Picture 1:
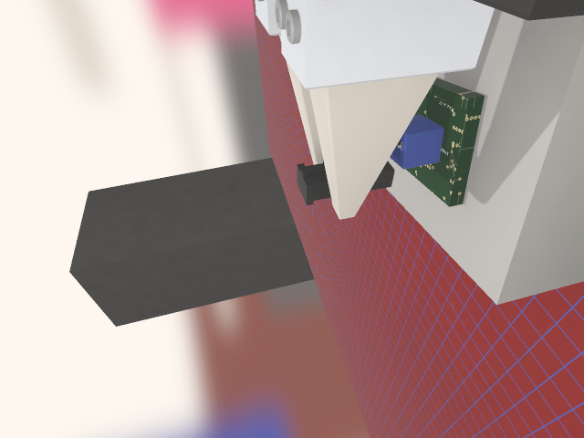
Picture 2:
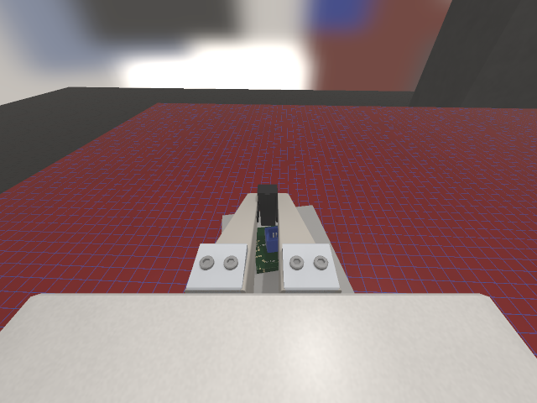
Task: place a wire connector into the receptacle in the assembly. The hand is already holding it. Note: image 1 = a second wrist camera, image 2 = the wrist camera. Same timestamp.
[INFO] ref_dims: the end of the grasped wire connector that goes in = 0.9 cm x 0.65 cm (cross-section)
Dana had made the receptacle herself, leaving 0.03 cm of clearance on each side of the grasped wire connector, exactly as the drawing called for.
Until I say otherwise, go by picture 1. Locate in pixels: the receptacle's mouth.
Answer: (393, 144)

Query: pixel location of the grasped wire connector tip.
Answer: (387, 170)

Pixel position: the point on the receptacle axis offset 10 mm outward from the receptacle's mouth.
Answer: (362, 150)

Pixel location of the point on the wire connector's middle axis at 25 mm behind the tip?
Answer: (306, 183)

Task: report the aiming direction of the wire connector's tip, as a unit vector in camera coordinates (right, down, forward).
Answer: [0.97, -0.18, 0.17]

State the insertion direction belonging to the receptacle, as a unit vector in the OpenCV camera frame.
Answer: [0.97, -0.20, 0.15]

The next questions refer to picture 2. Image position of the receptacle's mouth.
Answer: (276, 232)

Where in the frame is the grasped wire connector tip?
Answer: (268, 222)

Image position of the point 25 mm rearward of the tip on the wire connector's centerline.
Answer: (267, 190)

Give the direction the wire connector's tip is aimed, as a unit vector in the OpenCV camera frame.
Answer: [0.00, 0.73, 0.68]

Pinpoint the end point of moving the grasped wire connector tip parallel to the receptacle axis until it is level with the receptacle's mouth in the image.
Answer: (268, 226)

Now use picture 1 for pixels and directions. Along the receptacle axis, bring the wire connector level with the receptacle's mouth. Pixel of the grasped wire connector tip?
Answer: (398, 167)

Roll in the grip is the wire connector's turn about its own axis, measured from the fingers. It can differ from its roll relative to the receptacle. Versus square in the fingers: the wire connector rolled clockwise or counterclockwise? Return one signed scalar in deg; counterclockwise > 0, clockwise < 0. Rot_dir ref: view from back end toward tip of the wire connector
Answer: 0.0

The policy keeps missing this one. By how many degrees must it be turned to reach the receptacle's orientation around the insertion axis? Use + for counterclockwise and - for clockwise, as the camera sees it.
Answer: 9.7°

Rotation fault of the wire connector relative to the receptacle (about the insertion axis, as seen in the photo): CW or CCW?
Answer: CW

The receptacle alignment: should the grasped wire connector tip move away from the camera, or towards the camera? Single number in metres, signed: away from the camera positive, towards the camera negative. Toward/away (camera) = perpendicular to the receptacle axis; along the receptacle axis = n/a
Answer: 0.001

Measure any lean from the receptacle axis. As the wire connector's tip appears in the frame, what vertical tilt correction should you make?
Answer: Tip tilted up

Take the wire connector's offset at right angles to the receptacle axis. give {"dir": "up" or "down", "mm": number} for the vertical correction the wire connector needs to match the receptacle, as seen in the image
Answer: {"dir": "up", "mm": 7}

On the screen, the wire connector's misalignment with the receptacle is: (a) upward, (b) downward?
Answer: (b) downward
